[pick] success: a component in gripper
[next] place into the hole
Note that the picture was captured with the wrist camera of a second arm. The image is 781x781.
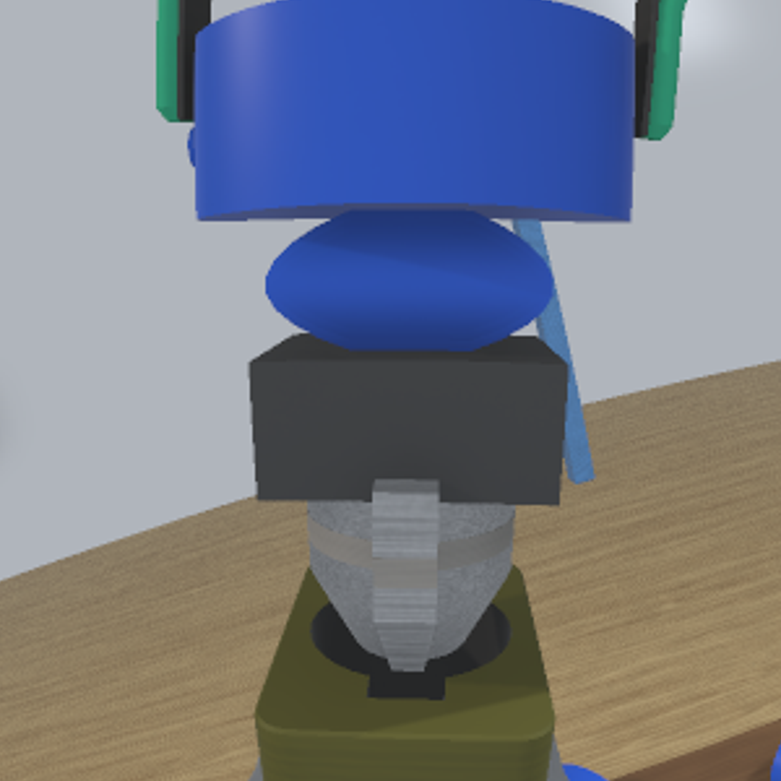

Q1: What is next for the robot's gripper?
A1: Move the component 6.7 mm to the far side. Then guide it straight in.
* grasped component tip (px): [410, 631]
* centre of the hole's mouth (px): [410, 625]
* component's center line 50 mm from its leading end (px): [412, 306]
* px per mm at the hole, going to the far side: 2.9
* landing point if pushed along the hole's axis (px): [410, 645]
